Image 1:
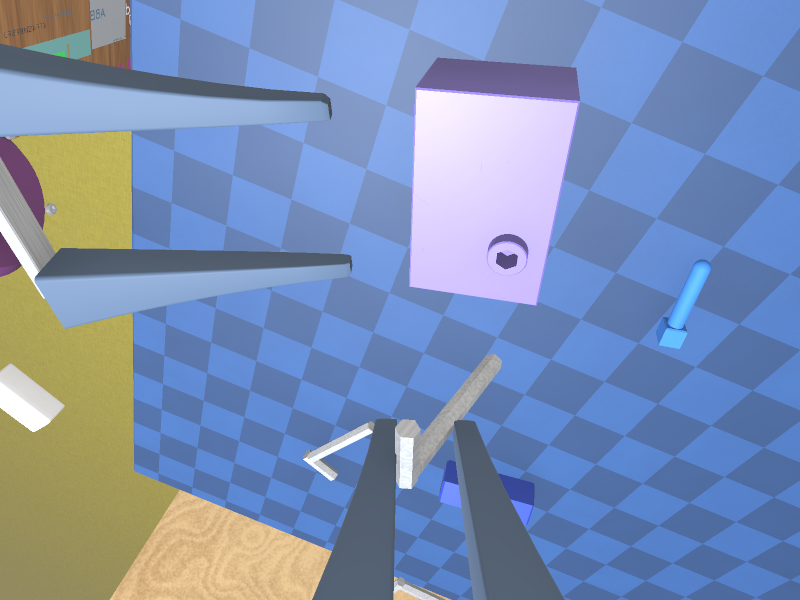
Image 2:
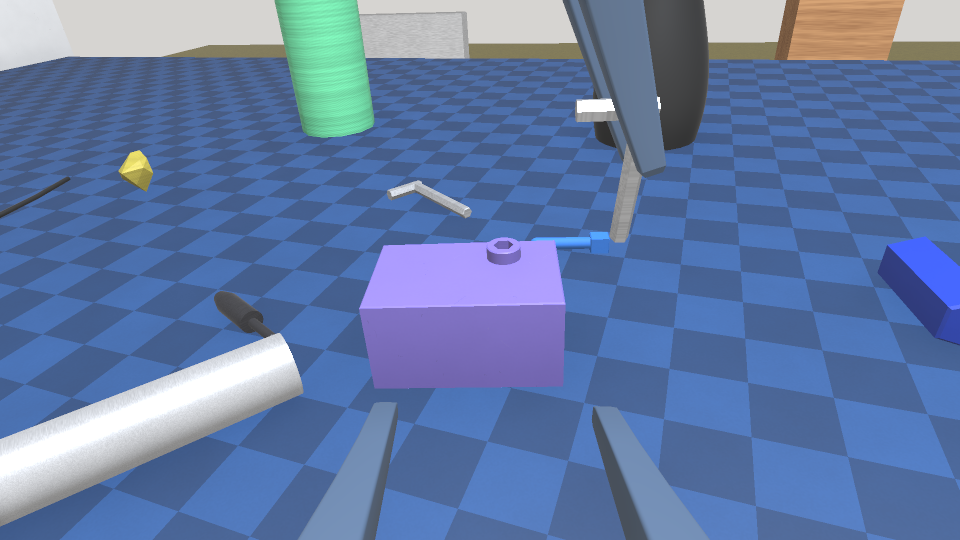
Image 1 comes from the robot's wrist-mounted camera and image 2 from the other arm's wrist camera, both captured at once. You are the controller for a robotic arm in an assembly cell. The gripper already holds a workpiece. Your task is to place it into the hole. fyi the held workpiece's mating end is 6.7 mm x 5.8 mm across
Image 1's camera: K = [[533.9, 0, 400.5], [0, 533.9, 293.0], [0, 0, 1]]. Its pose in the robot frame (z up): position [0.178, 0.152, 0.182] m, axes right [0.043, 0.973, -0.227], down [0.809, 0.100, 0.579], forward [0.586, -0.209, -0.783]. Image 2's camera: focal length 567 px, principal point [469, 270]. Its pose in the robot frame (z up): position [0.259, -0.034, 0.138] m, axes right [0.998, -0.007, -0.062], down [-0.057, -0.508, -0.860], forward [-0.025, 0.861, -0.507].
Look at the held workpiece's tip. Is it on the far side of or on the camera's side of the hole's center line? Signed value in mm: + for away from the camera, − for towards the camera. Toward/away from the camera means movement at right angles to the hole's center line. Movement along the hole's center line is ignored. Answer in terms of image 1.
+41.4

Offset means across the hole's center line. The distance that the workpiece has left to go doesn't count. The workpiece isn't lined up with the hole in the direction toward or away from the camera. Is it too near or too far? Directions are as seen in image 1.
Too far

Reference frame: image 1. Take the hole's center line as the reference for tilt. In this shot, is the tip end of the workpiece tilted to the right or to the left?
It's tilted to the right.

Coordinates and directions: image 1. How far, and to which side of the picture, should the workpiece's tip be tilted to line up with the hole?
21° to the left
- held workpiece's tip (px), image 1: [494, 360]
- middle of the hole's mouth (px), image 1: [506, 259]
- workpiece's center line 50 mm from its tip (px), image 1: [416, 459]
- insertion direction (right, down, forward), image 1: [0.23, -0.58, 0.78]
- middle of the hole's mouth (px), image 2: [503, 244]
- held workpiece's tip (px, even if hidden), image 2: [618, 237]
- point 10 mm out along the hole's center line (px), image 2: [502, 220]
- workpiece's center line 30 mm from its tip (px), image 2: [631, 174]
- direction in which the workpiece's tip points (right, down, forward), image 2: [0.07, 0.61, 0.79]
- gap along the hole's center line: 1.1 mm
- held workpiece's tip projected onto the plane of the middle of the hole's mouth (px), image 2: [618, 239]
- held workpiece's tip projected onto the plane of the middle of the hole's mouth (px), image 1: [494, 358]
